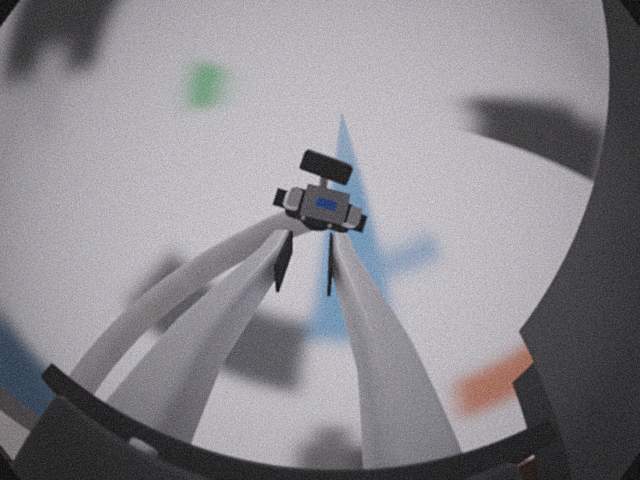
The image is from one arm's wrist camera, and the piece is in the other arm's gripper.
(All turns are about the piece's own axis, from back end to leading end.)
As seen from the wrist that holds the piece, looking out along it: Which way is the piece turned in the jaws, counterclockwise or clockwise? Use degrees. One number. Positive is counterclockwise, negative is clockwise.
-4
